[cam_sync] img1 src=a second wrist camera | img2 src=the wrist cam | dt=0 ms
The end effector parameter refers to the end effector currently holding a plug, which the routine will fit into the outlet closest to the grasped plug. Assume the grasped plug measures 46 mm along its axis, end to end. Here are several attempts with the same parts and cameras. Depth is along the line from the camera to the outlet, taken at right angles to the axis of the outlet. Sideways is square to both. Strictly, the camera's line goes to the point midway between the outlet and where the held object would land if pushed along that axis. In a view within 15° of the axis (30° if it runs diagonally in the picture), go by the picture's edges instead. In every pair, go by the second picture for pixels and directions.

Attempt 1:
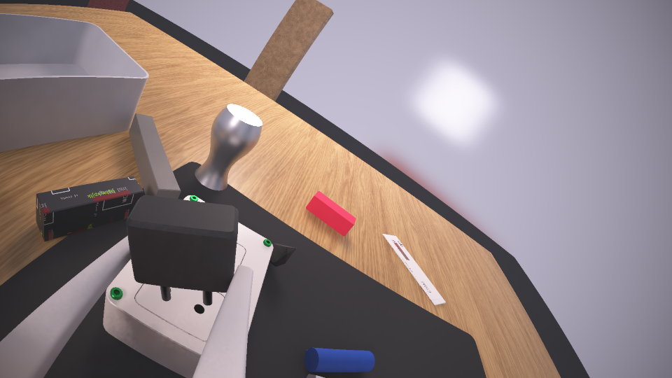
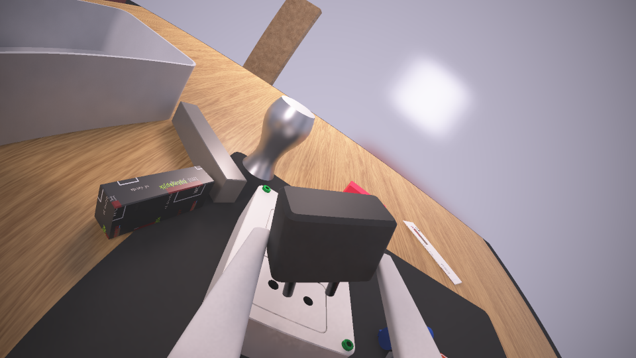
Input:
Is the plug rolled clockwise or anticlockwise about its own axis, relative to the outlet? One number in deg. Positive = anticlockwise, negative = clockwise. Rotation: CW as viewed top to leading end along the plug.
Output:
15.2
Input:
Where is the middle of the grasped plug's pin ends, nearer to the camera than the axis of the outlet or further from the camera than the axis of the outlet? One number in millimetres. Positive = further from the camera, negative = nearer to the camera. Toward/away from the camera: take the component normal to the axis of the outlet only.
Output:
-6.2
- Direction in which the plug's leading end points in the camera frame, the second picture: [-0.26, 0.88, 0.39]

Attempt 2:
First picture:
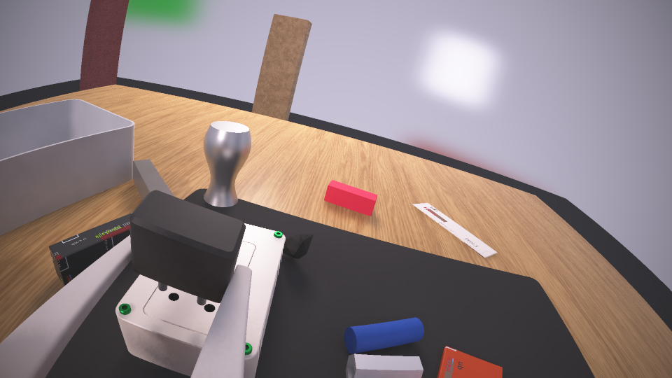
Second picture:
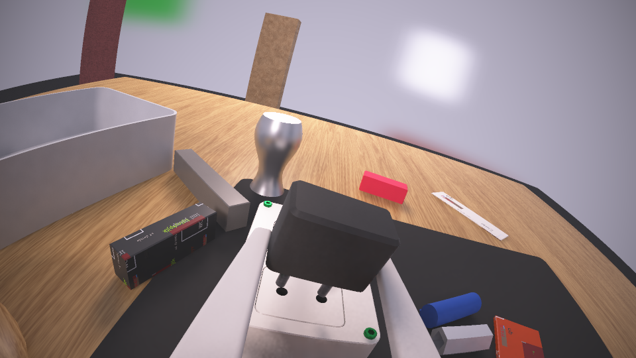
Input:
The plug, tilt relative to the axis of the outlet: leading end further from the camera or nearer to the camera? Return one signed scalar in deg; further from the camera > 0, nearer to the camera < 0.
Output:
5.0
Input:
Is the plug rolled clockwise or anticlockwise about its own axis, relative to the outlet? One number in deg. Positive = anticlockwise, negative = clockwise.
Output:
3.4
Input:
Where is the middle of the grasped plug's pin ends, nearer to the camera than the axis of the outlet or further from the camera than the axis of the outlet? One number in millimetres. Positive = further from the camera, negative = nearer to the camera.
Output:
-6.1
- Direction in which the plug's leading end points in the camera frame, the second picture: [-0.39, 0.80, 0.45]

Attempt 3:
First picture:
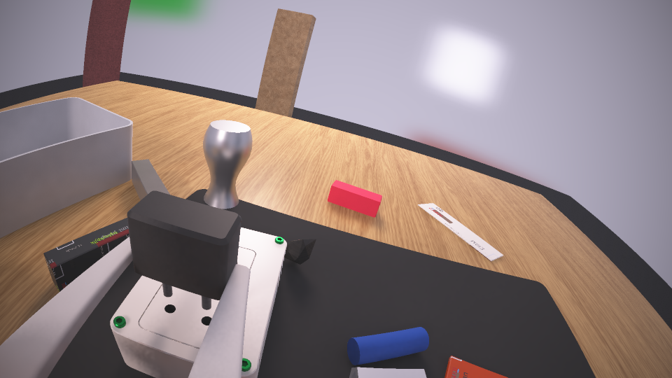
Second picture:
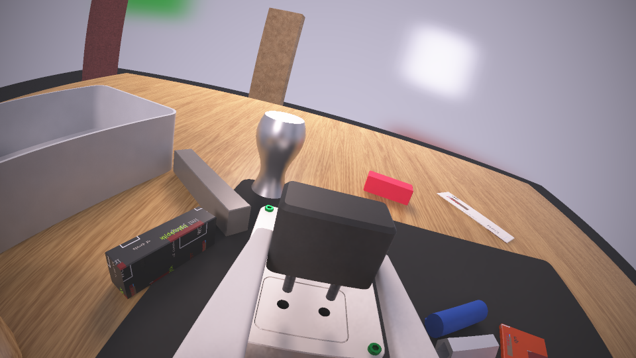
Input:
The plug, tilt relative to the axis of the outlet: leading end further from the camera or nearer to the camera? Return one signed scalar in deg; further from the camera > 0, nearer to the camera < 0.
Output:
0.0
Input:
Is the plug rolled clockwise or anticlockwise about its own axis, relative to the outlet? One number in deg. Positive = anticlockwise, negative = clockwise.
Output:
0.0
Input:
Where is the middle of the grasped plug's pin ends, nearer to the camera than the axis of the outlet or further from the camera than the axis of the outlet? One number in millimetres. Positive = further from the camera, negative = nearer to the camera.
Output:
0.0
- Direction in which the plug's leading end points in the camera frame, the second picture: [-0.26, 0.88, 0.39]

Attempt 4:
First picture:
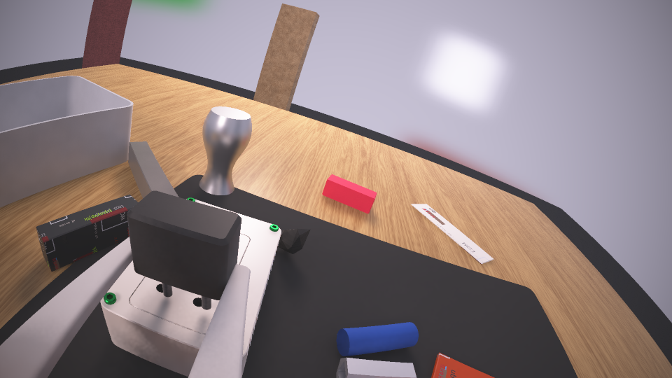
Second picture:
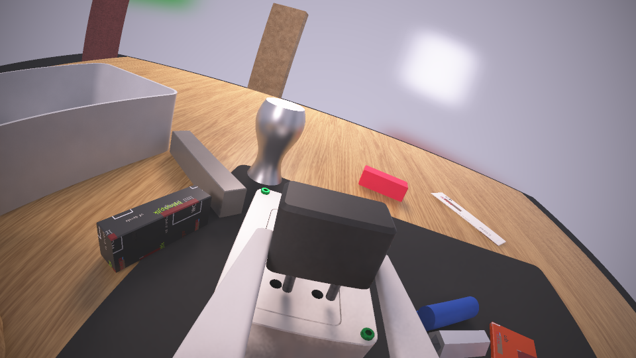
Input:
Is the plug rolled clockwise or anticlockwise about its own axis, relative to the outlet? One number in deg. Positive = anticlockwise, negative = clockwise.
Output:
0.0
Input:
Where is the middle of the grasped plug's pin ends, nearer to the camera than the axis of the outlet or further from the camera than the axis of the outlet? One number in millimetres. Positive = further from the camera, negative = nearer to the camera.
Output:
-2.1
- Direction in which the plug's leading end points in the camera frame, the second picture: [-0.26, 0.88, 0.39]

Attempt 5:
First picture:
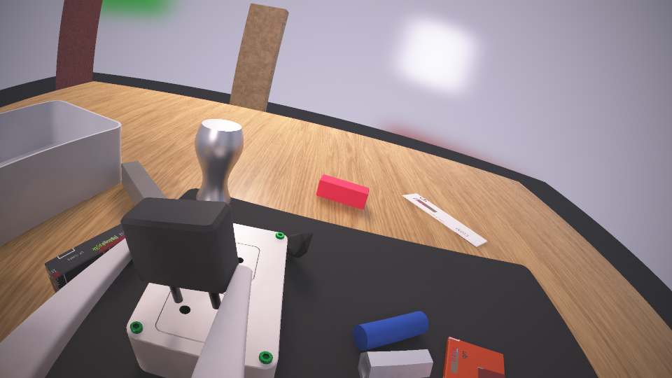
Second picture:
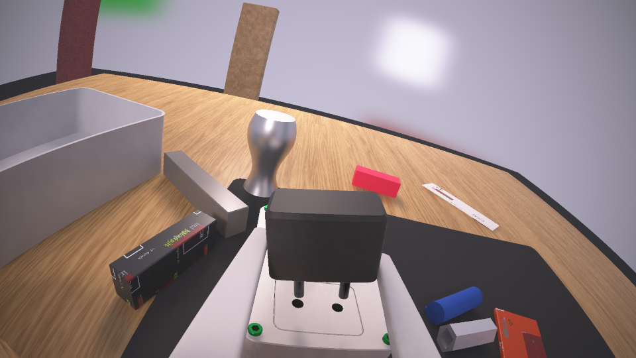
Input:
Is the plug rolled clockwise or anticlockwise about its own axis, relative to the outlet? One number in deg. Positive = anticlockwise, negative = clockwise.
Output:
-5.3
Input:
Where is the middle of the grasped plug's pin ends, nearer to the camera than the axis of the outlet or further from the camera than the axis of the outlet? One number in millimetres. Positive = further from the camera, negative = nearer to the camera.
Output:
-4.2
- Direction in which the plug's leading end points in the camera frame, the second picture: [-0.04, 0.92, 0.39]
